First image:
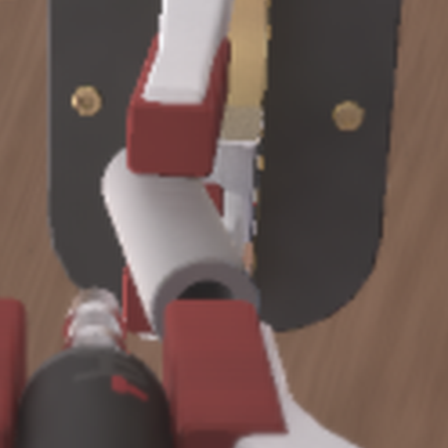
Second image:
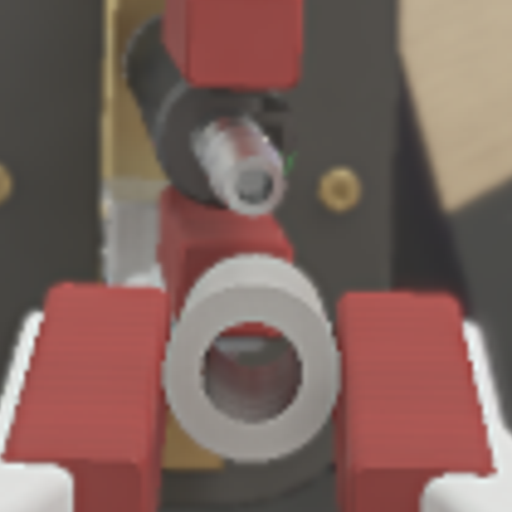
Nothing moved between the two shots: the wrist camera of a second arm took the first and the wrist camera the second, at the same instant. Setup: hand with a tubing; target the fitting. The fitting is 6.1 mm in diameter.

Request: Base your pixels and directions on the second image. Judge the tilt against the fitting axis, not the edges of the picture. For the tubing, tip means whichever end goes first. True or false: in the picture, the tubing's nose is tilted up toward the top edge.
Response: False

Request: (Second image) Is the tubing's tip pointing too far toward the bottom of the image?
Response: Yes

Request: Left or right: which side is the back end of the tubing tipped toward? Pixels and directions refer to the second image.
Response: Left

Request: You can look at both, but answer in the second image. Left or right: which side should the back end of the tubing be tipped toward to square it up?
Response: Right

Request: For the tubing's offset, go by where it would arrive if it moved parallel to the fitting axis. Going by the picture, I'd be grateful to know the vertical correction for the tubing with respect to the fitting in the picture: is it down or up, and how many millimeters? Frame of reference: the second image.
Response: Up, 11.0 mm

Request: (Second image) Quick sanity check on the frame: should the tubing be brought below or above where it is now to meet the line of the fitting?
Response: Above

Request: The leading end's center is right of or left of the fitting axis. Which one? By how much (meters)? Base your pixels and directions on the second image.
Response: Left, 0.0002 m
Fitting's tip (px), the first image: (95, 310)
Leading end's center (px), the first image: (205, 309)
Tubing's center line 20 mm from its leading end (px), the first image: (169, 229)
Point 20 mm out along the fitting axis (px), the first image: (95, 247)
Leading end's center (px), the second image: (253, 326)
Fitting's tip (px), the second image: (254, 186)
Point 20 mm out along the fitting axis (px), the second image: (283, 234)
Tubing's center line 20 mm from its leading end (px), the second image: (252, 351)
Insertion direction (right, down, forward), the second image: [-0.12, -0.14, 0.98]
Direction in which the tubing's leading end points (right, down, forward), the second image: [-0.02, 0.00, 1.00]
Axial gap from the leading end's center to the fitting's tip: 0.0011 m
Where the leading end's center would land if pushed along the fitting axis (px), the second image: (251, 322)
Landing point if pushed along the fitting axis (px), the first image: (205, 313)

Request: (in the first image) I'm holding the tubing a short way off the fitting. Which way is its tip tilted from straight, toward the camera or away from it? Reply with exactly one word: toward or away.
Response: away

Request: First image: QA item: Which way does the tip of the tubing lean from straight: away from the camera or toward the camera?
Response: The tip leans 7° away from the camera.
